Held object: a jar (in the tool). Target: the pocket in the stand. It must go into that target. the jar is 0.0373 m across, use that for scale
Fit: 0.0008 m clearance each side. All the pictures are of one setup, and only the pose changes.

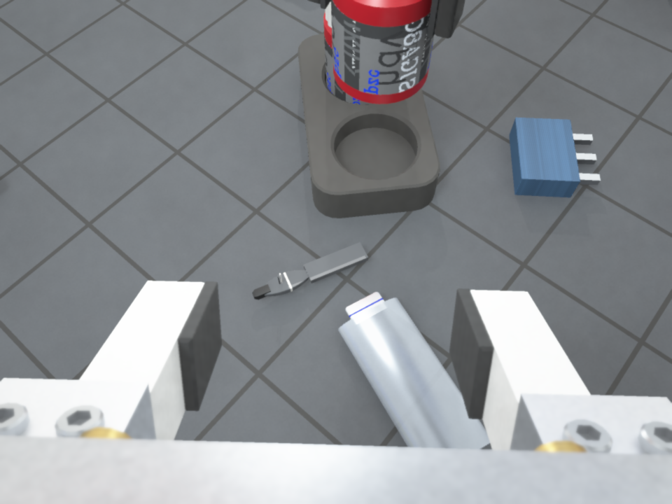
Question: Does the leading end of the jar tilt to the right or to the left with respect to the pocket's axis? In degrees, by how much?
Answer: 0°

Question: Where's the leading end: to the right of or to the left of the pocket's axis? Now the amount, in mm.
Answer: 0.0 mm

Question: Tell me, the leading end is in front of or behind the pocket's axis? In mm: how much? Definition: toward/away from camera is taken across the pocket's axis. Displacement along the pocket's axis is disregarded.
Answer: 0.0 mm

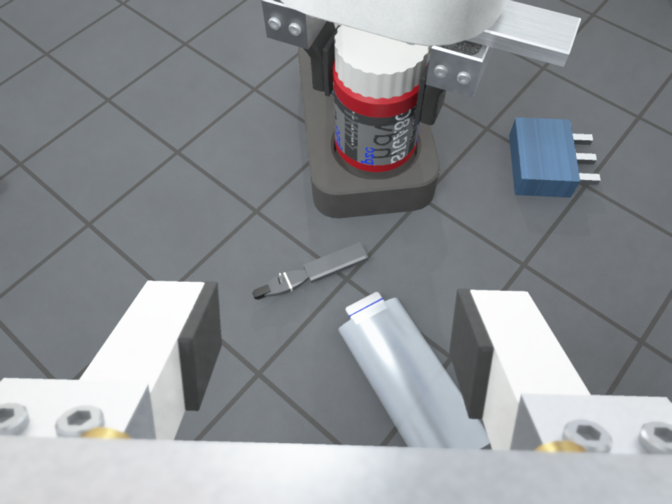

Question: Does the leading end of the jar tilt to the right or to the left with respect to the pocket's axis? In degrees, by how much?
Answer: 0°

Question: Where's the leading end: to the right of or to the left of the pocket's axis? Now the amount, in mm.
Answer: Left, 0.2 mm

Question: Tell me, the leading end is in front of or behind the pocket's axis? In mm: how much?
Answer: Behind, 0.4 mm

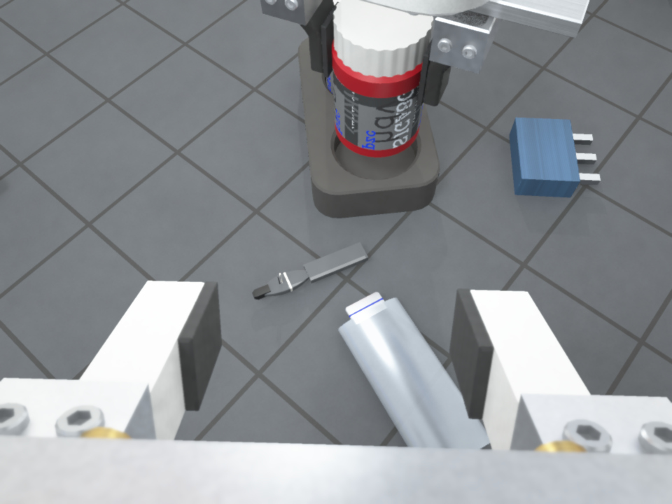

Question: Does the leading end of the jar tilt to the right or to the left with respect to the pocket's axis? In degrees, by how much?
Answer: 0°

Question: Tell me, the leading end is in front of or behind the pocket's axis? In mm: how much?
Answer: In front, 0.2 mm

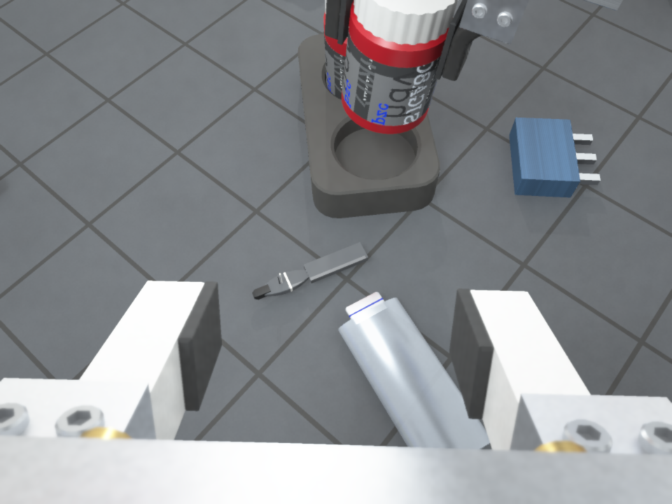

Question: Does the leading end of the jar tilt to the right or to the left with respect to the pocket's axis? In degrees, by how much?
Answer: Left, 5°

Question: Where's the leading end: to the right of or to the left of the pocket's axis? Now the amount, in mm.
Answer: Right, 2.6 mm

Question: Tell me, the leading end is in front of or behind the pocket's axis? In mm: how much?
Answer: Behind, 2.2 mm

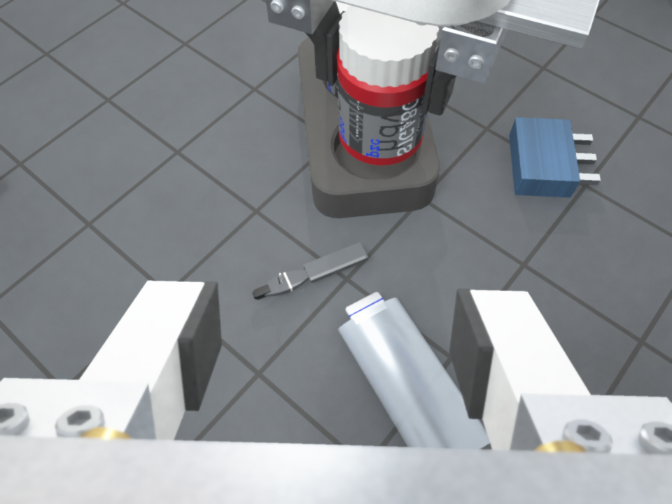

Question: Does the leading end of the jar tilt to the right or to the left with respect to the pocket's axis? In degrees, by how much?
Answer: 0°

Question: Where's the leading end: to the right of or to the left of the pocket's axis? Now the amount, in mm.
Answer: Right, 2.0 mm

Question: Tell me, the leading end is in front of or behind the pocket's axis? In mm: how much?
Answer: In front, 2.5 mm

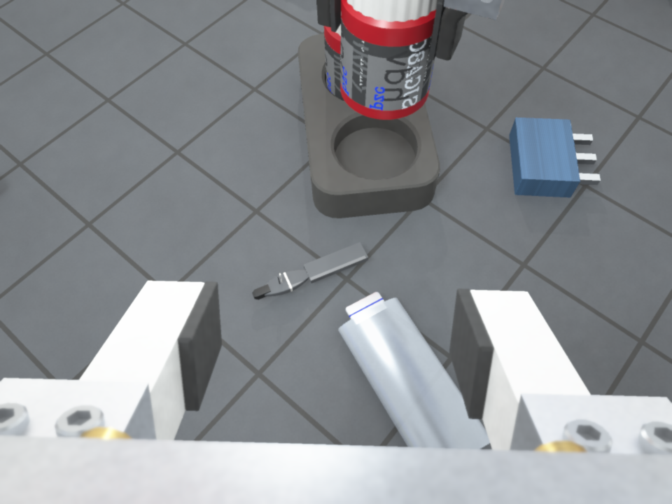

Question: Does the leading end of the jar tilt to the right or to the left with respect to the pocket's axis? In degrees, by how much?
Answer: Left, 1°

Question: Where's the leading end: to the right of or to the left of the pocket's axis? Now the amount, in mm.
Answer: Right, 2.1 mm

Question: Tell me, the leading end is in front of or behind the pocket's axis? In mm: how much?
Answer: Behind, 5.9 mm
